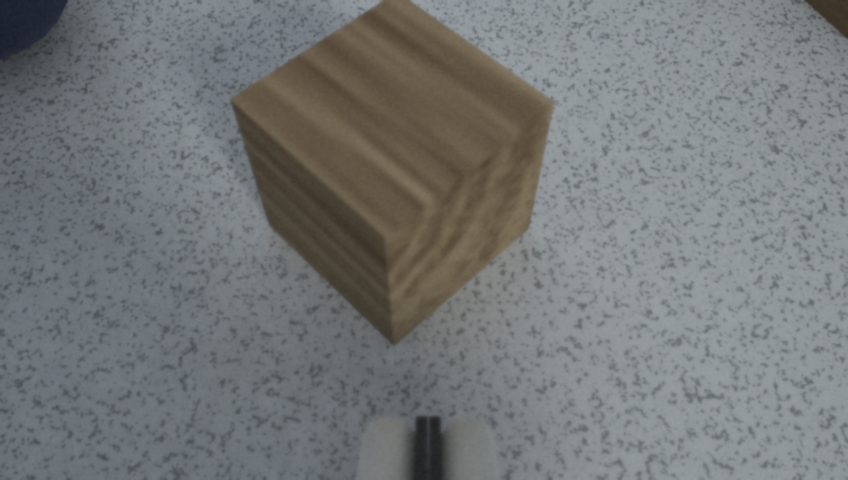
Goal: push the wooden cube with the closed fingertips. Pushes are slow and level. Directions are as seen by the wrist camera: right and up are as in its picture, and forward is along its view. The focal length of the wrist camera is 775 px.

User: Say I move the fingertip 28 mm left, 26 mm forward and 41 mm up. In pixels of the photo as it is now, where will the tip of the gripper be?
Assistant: (283, 219)

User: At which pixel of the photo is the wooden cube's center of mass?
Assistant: (395, 170)

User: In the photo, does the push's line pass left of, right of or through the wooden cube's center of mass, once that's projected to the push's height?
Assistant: Left of it

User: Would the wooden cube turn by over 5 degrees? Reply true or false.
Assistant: true

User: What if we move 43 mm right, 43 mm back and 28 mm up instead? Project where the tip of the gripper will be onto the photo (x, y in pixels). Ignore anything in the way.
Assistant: (822, 315)
